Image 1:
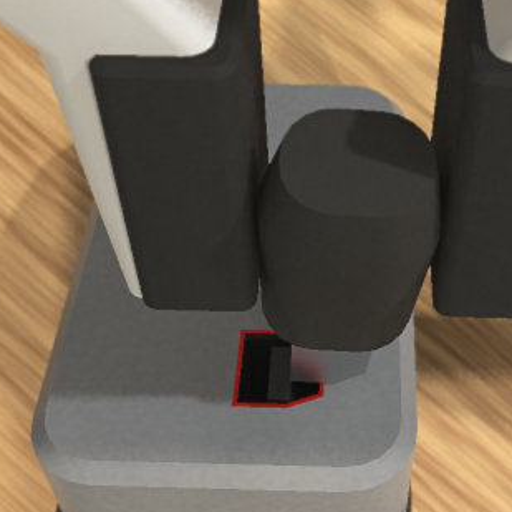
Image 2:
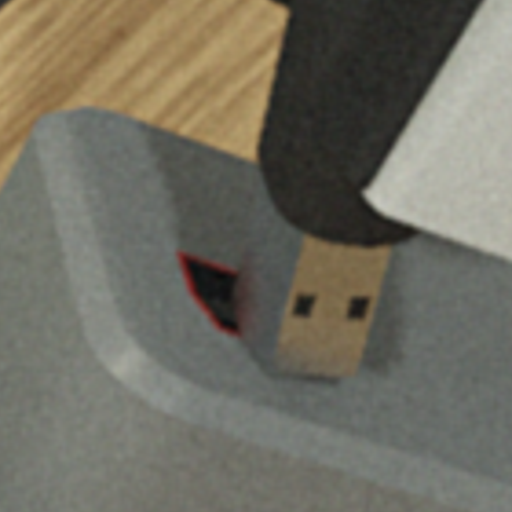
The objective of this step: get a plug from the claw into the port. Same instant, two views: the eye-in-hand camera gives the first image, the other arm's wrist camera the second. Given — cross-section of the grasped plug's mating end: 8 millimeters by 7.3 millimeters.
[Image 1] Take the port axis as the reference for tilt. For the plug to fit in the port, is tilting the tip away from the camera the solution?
No

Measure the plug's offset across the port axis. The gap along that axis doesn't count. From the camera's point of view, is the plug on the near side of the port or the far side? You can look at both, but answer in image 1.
The far side.

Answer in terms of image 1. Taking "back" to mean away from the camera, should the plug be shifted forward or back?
forward

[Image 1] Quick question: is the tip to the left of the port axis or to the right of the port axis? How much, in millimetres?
right, 4.9 mm

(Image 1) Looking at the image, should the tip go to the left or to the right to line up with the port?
left

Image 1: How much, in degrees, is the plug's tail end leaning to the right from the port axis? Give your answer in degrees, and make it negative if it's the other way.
+2.2
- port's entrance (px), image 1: (280, 368)
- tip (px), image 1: (329, 344)
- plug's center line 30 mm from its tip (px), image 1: (352, 196)
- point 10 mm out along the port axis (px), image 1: (276, 302)
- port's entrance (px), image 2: (249, 307)
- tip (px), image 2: (300, 342)
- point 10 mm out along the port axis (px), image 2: (321, 186)
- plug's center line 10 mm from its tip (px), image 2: (333, 215)
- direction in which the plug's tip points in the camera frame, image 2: [-0.18, 0.83, 0.53]
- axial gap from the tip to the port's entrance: 1.3 mm
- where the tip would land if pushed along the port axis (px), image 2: (290, 358)
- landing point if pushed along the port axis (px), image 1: (329, 352)

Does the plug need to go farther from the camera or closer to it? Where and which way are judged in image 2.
Farther from the camera, by 3.2 mm.

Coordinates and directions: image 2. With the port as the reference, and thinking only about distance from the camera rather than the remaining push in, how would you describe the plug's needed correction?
Further from the camera

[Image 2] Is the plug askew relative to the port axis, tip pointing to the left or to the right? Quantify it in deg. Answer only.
right, 13.9 deg
